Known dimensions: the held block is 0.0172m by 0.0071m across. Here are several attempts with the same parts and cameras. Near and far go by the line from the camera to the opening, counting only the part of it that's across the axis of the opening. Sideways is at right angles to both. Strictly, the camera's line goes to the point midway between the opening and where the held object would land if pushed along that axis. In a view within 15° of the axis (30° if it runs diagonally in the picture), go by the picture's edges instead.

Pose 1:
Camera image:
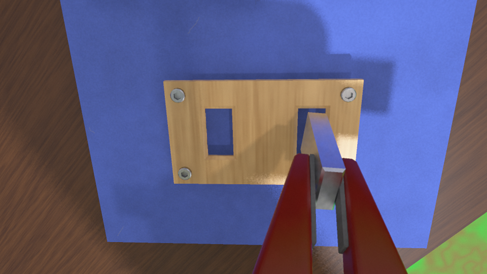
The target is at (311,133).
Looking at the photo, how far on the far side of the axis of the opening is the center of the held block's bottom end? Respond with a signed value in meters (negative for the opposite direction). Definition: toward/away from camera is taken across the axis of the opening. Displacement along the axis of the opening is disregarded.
-0.0028

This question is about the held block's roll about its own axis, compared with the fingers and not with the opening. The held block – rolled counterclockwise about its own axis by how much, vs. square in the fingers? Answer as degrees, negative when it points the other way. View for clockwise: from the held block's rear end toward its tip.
0
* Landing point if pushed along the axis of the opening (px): (311,127)

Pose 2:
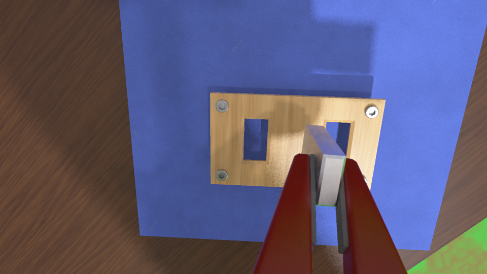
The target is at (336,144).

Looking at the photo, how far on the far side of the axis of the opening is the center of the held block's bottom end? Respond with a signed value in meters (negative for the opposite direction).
-0.0145

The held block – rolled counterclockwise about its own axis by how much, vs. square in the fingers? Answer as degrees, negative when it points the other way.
0

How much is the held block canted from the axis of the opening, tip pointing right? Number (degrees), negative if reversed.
-4
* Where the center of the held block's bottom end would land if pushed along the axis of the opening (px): (304,126)

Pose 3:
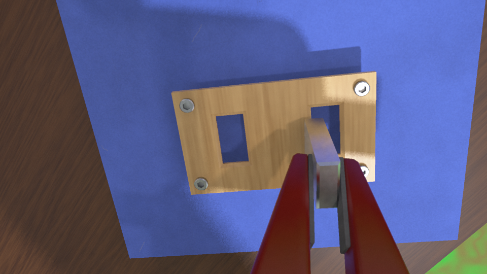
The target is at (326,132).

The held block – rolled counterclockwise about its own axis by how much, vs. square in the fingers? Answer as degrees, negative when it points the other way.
9
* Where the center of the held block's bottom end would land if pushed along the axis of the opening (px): (313,136)

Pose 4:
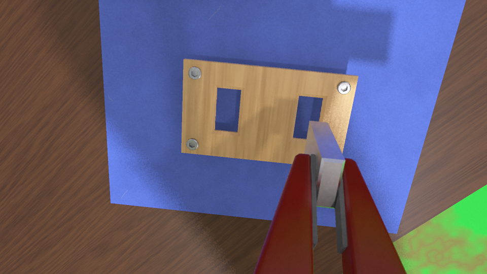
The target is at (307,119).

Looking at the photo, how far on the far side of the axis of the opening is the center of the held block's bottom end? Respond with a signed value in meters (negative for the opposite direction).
0.0000

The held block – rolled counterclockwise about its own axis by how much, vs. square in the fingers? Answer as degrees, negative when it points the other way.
0

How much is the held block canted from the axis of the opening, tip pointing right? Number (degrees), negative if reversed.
0
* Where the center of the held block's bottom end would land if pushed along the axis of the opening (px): (307,119)

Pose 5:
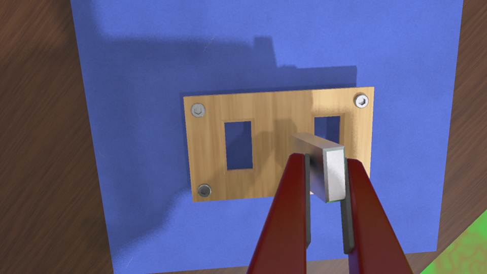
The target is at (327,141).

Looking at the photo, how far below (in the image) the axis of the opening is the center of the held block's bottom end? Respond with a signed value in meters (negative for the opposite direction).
0.0023

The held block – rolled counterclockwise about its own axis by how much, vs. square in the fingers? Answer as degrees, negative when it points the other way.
11

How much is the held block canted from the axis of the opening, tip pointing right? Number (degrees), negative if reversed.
-7
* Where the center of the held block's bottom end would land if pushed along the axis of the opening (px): (293,147)
